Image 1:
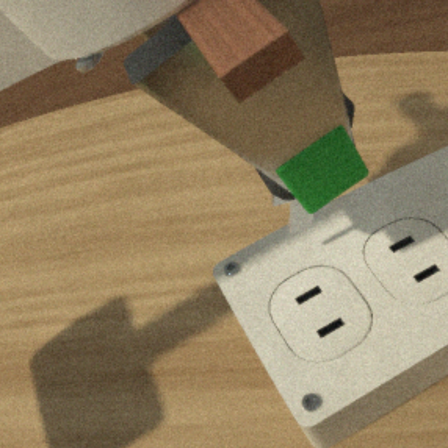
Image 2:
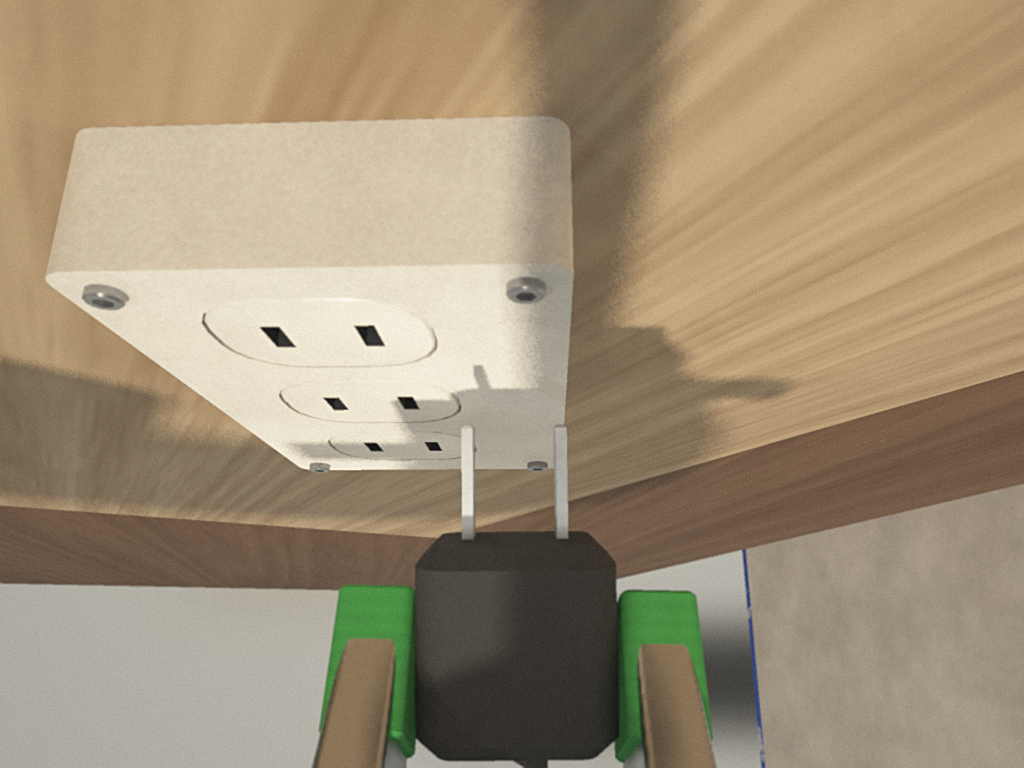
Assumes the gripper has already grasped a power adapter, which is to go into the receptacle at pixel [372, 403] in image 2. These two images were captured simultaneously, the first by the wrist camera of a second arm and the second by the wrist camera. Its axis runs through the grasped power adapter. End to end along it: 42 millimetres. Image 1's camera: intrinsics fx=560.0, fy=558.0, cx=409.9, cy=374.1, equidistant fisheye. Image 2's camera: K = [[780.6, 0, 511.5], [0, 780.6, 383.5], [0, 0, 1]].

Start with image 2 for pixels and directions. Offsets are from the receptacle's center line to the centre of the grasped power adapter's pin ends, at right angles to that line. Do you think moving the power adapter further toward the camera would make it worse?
Yes
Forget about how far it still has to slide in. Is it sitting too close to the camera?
Yes
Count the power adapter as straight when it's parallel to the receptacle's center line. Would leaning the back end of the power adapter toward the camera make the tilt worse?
No
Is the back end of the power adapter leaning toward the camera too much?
No
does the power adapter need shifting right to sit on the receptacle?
no
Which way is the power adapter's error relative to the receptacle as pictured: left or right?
Right
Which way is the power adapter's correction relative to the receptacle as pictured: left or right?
Left
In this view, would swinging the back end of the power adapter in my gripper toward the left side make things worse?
No
